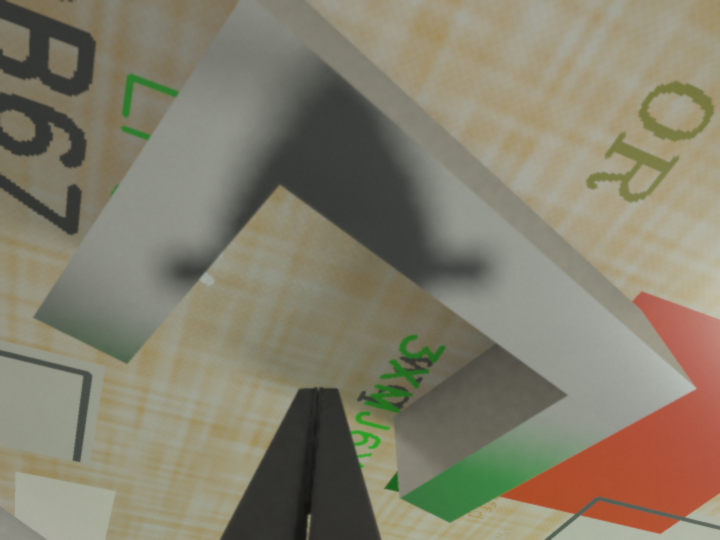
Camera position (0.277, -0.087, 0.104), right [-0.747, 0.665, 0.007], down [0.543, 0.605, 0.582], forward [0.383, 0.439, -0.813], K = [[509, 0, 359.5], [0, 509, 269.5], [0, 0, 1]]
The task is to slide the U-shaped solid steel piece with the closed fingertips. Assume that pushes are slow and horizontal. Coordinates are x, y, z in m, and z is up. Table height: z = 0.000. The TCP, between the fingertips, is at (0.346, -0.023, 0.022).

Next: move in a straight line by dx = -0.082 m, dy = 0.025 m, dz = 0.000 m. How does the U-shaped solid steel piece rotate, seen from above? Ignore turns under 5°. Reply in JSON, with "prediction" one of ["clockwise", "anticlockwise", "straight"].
{"prediction": "anticlockwise"}
